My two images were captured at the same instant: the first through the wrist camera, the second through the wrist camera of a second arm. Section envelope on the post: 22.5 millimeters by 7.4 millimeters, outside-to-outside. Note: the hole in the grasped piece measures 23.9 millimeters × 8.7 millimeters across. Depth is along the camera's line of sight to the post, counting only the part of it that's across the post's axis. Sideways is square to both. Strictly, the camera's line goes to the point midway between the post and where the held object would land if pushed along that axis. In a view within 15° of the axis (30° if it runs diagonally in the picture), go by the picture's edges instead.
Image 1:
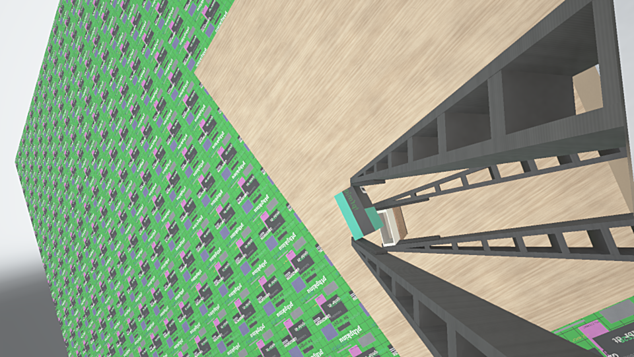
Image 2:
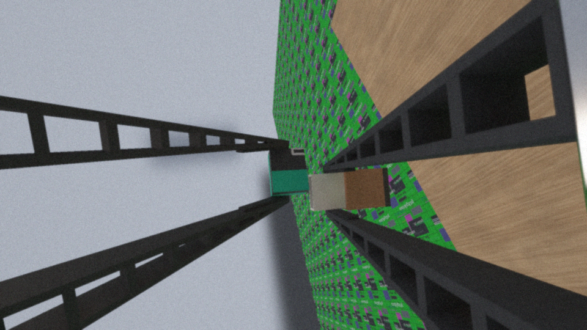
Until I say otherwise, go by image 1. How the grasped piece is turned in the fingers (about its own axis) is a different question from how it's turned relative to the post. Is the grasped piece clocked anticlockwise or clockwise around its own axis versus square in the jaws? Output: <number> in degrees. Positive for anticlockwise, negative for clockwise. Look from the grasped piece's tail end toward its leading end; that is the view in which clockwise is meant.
27
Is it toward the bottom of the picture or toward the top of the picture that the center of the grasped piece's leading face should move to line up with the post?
down
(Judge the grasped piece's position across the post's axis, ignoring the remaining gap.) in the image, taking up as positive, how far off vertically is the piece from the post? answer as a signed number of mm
+15.6 mm
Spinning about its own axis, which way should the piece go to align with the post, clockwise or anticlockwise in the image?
It should go clockwise.
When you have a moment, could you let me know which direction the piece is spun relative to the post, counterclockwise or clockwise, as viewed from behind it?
Counterclockwise
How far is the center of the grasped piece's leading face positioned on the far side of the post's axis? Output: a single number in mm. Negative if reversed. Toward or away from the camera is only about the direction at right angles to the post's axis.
6.9
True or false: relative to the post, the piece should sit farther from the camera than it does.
False
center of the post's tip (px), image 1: [384, 228]
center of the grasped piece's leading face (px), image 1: [364, 210]
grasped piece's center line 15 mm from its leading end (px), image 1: [357, 211]
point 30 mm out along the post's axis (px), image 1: [373, 235]
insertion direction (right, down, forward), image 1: [0.47, 0.05, 0.88]
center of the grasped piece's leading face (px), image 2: [304, 171]
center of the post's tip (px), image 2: [310, 192]
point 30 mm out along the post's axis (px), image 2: [263, 196]
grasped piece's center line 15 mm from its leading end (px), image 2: [282, 172]
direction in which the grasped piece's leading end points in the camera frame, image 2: [0.97, -0.05, 0.22]
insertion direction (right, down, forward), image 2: [0.97, -0.05, 0.22]
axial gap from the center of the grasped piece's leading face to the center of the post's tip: 0.7 mm
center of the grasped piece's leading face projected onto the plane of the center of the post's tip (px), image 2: [305, 171]
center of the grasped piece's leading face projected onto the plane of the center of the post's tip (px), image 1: [365, 209]
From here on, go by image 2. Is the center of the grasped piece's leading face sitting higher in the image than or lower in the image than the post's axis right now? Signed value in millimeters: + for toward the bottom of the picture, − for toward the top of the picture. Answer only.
-14.1
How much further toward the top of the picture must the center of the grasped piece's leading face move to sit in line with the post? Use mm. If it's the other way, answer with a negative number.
-14.1
